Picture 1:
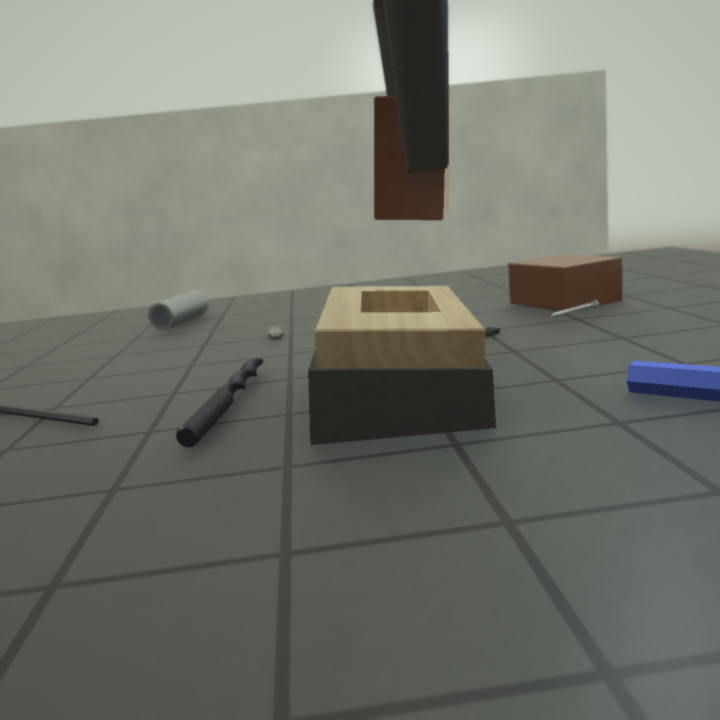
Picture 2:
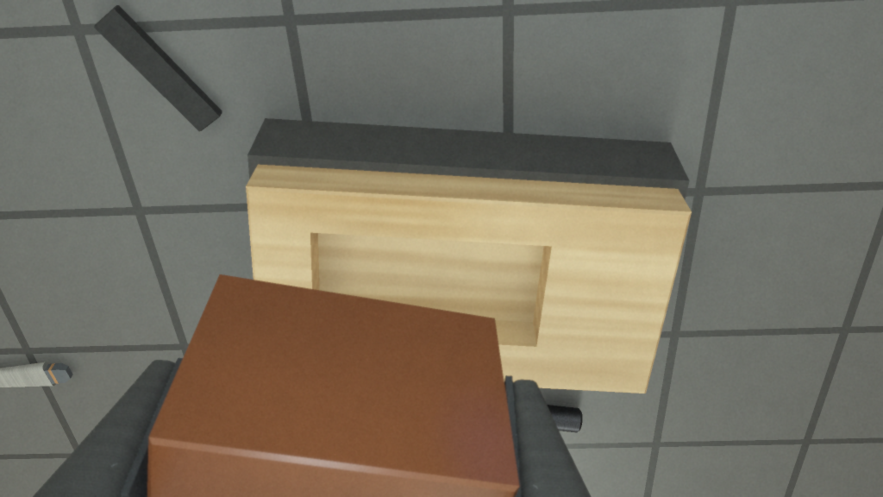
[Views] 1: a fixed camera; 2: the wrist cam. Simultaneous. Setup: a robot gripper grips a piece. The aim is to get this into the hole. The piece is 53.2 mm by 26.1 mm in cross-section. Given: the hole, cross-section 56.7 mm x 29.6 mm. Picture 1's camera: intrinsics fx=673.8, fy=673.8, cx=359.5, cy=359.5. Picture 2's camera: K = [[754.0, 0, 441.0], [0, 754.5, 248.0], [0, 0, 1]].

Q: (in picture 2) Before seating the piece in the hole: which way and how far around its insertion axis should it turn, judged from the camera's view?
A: counterclockwise 9°

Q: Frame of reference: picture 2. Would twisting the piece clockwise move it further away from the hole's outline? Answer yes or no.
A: Yes

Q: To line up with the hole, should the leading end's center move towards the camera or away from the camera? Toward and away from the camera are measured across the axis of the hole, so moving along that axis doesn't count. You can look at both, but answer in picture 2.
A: Away

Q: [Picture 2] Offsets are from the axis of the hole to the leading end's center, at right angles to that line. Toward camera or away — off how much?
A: 6 mm toward the camera.

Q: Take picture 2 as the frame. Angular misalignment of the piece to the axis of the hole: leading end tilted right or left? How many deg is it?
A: Left, 2 deg

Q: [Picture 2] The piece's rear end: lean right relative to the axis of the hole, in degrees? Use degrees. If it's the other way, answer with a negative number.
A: 2

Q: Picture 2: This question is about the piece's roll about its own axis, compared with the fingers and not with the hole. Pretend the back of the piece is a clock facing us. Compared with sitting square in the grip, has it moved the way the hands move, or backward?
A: It has moved the way the hands move, 9°.

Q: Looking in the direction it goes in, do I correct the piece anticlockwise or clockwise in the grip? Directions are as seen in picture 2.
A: anticlockwise

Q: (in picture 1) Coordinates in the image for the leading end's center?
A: x=414, y=215

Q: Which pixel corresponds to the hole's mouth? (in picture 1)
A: x=397, y=300

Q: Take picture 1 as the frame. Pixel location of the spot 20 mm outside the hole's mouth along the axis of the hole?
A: x=397, y=250

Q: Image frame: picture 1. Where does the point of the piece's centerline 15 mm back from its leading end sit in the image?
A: x=415, y=177

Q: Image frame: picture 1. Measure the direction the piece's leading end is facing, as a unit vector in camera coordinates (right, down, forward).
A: [0.00, 0.96, 0.28]

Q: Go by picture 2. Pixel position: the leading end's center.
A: x=350, y=348

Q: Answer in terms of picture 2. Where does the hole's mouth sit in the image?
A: x=428, y=292

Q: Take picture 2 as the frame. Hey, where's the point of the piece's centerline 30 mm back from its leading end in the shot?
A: x=336, y=459

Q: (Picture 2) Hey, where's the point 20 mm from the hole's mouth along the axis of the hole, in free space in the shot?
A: x=425, y=342

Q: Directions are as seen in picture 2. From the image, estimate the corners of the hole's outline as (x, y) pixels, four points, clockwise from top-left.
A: x=310, y=232, x=551, y=246, x=536, y=346, x=313, y=334

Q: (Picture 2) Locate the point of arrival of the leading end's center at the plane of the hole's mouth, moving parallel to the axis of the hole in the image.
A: x=366, y=262

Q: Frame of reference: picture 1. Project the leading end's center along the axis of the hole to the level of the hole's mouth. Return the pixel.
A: x=413, y=294

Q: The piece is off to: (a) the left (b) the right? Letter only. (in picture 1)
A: b
